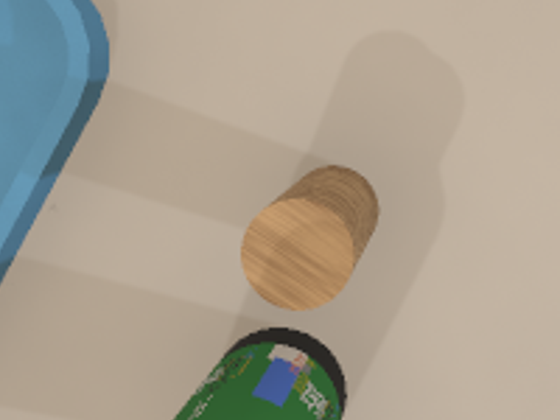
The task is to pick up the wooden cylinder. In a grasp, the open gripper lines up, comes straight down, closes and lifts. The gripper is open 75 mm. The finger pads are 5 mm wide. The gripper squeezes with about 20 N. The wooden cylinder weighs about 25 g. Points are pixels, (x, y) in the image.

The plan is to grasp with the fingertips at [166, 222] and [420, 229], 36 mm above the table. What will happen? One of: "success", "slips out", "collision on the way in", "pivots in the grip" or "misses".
success
